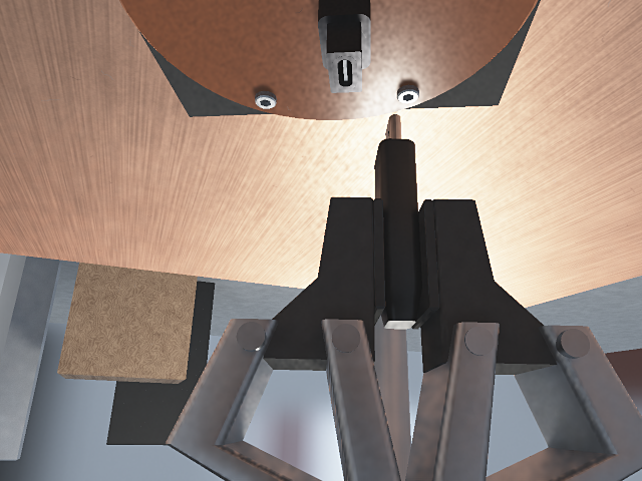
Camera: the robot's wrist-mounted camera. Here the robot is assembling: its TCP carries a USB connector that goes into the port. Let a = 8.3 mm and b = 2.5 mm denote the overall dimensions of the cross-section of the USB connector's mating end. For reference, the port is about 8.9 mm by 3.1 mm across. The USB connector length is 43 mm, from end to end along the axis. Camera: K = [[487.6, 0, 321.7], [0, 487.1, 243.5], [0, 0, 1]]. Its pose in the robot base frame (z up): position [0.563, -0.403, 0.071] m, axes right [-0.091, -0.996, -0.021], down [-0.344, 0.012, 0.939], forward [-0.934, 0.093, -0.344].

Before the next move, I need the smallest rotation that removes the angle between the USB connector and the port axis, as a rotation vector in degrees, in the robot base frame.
[0, 0, 0]
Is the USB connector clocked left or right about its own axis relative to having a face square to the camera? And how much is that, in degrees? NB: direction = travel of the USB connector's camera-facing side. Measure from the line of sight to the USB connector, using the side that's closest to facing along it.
9° right
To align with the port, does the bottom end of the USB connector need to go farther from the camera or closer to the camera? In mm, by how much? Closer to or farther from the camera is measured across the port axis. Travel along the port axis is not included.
3.1 mm closer
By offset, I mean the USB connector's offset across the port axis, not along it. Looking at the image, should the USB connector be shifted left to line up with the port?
Yes
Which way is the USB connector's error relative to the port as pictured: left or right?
Right
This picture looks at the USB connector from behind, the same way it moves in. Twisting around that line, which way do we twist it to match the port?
Counterclockwise.
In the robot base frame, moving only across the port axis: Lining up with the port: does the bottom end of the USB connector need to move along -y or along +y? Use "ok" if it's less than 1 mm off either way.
+y
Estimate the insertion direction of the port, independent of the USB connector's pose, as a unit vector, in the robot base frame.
[0.00, 0.00, -1.00]
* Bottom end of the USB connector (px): [392, 124]
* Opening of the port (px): [345, 73]
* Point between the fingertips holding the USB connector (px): [396, 217]
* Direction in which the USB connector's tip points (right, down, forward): [0.02, -0.94, 0.34]
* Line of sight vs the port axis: 51°
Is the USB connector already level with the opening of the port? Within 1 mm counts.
No
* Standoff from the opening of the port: 11.6 mm
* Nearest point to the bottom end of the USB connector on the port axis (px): [345, 118]
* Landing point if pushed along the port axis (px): [391, 80]
